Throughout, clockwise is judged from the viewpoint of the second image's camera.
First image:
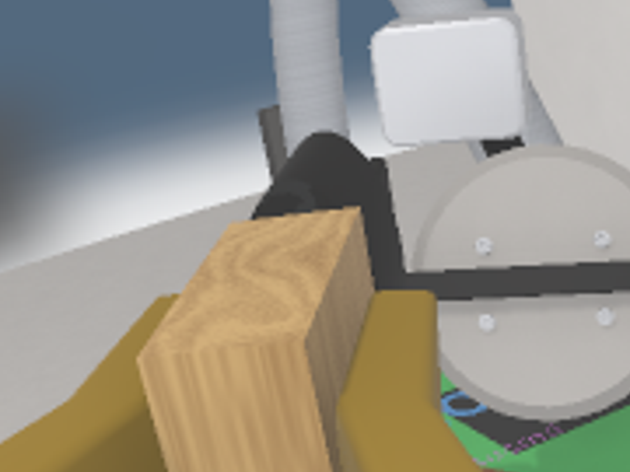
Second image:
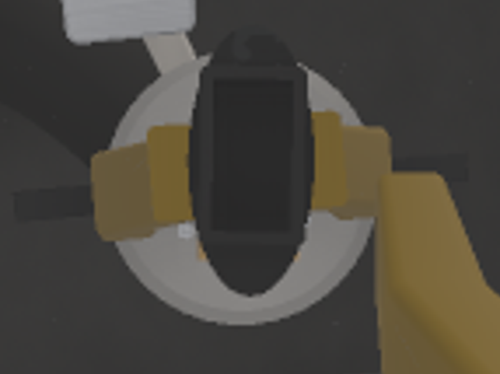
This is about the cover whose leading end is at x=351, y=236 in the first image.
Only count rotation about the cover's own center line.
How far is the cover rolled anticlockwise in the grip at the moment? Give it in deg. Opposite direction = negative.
-6

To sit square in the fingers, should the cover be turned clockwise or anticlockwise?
Anticlockwise
